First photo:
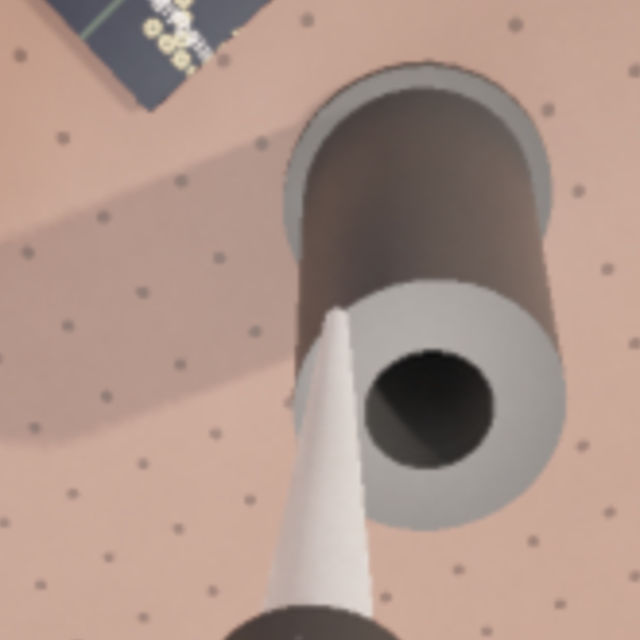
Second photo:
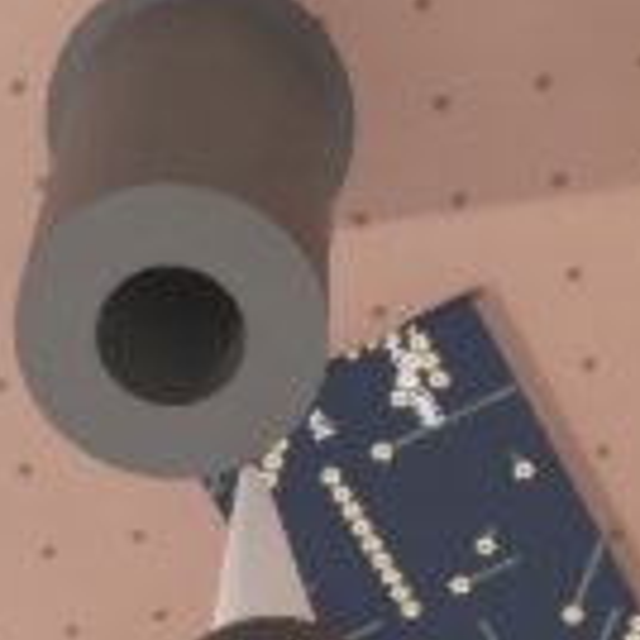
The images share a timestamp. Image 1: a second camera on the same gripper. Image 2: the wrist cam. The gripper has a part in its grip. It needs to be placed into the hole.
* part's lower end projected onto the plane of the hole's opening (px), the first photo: [336, 310]
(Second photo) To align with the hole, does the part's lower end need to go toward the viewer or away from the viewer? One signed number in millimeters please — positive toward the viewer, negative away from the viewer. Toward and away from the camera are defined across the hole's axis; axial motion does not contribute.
9.9
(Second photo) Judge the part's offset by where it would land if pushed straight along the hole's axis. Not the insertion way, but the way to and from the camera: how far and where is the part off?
9.9 mm too far from the camera
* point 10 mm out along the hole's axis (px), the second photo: [163, 394]
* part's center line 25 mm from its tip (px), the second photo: [261, 601]
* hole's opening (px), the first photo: [429, 410]
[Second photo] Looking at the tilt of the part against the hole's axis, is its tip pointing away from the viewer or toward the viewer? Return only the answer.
away
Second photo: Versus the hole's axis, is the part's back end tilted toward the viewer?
yes
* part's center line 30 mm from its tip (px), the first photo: [321, 546]
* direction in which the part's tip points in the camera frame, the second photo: [-0.03, -0.44, 0.90]
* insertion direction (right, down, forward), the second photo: [0.03, -0.55, 0.84]
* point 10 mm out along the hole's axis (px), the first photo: [432, 467]
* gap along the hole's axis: 1.5 mm
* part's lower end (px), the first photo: [336, 318]
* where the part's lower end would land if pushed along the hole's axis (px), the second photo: [252, 468]
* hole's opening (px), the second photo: [171, 336]
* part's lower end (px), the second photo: [251, 477]
